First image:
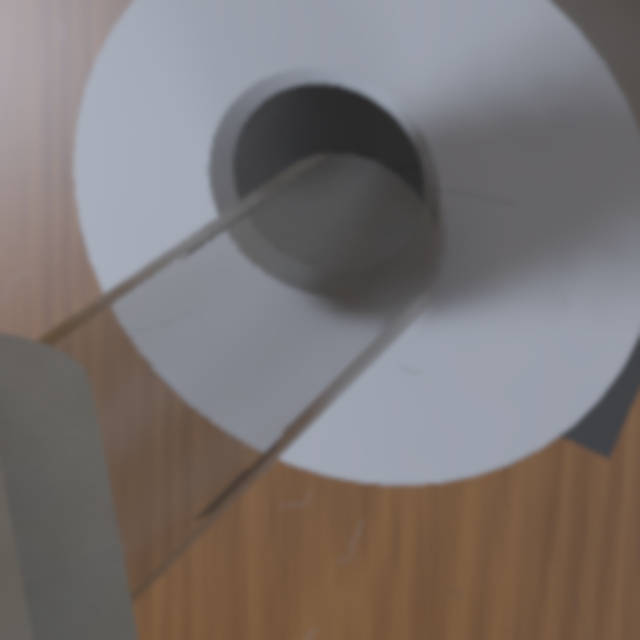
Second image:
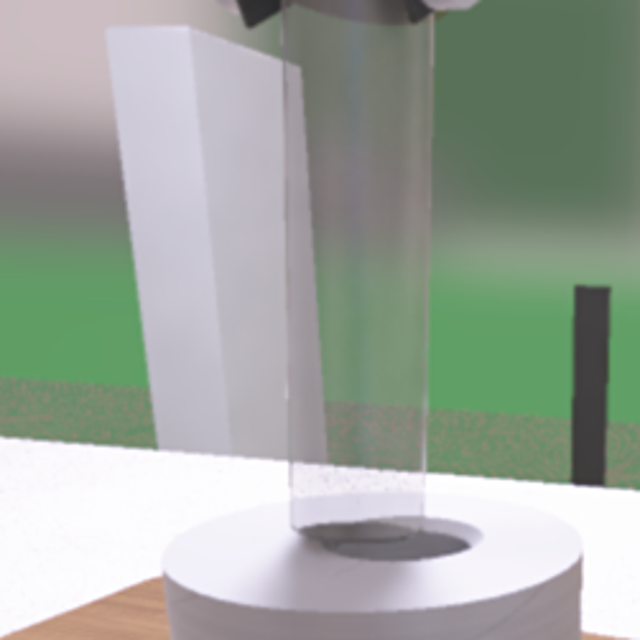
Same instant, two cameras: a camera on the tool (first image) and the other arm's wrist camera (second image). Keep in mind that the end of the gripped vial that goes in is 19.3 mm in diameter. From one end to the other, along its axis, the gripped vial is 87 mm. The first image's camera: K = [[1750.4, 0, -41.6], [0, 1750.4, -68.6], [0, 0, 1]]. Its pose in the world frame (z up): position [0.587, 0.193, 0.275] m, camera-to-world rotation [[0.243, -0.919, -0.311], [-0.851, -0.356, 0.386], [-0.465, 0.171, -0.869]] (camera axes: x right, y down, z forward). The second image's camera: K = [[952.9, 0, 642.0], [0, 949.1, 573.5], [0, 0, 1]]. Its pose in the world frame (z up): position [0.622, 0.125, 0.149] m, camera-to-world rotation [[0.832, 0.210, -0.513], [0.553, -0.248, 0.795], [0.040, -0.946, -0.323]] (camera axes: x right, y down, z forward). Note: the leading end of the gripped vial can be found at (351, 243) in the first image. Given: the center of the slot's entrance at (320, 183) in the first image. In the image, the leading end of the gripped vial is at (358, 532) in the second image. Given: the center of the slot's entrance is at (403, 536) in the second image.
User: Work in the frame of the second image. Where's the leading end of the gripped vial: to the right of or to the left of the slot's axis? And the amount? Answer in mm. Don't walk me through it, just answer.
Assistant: left, 6.6 mm
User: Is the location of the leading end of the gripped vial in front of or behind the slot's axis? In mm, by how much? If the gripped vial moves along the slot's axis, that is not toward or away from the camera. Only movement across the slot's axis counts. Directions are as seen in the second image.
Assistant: in front, 0.2 mm
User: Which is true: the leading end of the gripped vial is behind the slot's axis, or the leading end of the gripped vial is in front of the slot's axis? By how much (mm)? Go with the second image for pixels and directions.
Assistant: in front, 0.2 mm
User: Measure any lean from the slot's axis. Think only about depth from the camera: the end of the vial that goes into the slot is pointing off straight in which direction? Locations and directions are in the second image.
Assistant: Toward the camera
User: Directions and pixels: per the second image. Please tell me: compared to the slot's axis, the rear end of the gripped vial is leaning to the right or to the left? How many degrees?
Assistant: right, 3 degrees
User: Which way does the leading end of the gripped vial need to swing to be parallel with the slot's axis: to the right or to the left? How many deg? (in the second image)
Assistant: right, 3 degrees
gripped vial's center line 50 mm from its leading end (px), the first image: (113, 439)
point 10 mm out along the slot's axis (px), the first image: (291, 213)
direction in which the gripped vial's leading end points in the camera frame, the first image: [0.56, -0.16, 0.82]
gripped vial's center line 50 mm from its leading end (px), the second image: (359, 176)
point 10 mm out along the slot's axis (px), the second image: (400, 472)
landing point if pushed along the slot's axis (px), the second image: (358, 538)
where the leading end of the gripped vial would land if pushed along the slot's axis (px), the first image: (354, 239)
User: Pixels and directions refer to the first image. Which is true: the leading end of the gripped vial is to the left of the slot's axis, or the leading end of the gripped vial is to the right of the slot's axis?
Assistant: right
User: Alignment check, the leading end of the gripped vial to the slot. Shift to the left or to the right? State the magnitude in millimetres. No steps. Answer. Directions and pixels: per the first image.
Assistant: left, 3.7 mm
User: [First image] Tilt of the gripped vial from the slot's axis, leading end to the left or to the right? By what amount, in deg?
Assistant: right, 6 degrees
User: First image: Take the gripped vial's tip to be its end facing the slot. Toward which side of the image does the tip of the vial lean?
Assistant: Right
